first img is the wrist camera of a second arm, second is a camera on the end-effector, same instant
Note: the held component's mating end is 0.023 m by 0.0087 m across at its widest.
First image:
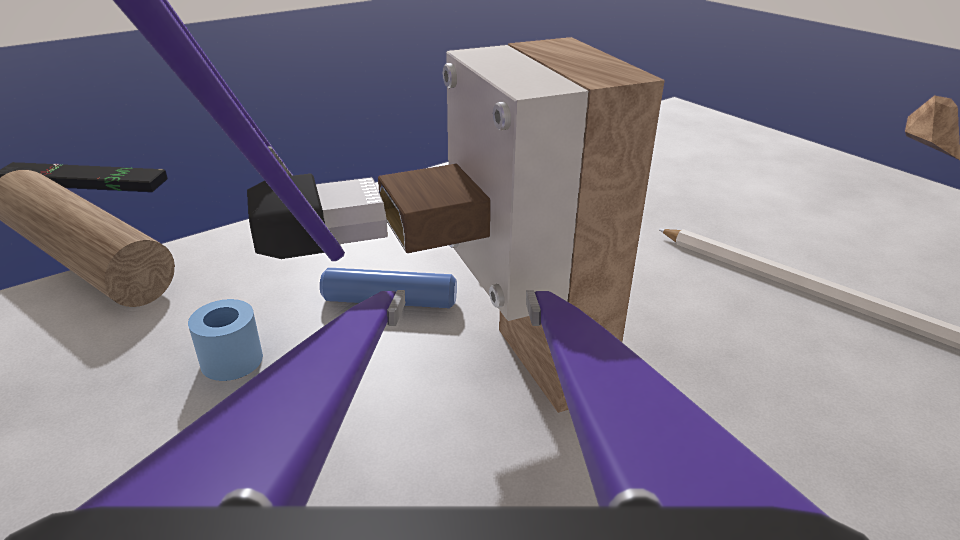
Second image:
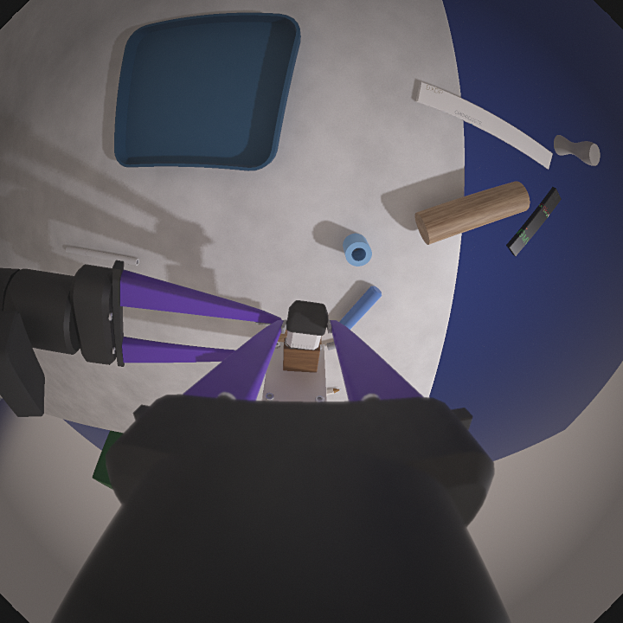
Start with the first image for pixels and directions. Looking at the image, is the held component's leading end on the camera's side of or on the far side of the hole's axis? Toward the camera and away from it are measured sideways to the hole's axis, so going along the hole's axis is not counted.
Camera's side
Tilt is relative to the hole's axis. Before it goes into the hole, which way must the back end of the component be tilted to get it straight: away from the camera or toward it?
The back end must be tilted 4.2° toward the camera.
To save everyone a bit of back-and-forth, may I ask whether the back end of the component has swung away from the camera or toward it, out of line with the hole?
Away
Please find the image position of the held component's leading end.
(379, 203)
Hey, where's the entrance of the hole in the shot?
(391, 213)
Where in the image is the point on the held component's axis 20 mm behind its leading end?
(305, 213)
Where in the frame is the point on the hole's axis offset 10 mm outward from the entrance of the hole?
(356, 219)
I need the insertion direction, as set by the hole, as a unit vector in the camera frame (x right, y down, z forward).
[0.92, -0.20, 0.33]
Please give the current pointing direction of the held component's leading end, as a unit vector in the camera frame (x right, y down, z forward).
[0.95, -0.16, 0.26]
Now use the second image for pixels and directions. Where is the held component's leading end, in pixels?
(302, 344)
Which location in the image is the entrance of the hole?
(301, 344)
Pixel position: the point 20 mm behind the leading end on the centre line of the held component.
(306, 323)
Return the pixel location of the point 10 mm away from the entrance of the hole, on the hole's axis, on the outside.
(302, 334)
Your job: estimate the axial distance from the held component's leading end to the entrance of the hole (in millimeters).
3
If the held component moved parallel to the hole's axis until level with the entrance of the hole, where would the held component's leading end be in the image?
(302, 347)
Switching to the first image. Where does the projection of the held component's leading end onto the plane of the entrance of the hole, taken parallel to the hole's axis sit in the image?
(390, 201)
